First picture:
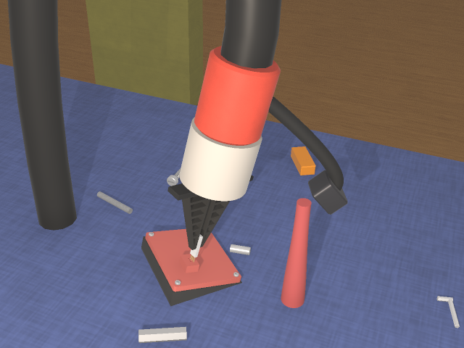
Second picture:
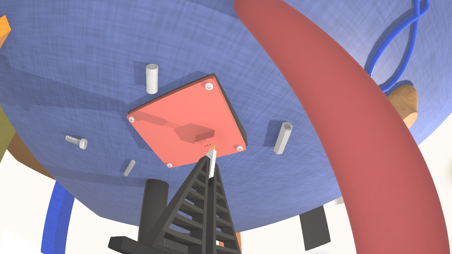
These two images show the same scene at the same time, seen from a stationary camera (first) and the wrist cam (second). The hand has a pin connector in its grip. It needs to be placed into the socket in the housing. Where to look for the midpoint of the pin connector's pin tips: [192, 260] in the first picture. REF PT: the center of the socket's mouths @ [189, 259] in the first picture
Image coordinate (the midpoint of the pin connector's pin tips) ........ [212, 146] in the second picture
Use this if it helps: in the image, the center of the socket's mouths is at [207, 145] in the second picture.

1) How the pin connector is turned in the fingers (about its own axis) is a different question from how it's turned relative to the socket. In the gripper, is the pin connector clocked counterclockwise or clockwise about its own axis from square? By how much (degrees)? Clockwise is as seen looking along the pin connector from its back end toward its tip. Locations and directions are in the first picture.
Can't tell exactly from this view: somewhere between 36.0 degrees clockwise and 8.0 degrees counterclockwise. A closer look or another angle would help.
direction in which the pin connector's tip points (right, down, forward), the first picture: [-0.25, 0.86, 0.45]
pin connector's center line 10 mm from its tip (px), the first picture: [194, 253]
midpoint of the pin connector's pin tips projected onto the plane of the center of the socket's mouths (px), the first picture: [191, 262]
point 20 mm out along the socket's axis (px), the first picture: [193, 245]
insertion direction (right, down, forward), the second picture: [0.04, -0.61, 0.79]
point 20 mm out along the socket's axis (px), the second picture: [204, 161]
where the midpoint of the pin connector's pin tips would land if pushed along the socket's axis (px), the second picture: [212, 144]
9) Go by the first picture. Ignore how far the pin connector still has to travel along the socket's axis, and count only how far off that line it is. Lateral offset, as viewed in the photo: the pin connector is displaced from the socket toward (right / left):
Right
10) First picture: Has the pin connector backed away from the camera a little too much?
No
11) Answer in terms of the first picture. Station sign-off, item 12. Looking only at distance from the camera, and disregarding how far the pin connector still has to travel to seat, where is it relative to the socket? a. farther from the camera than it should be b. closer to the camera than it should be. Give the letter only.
b
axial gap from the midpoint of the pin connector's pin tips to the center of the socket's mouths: 3.3 mm
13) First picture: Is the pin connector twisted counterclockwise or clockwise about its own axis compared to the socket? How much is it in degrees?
Hard to tell from this view: somewhere between 4.0 degrees clockwise and 40.0 degrees counterclockwise. I'd look again from closer, or from another side.
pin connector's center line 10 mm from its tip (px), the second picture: [211, 154]
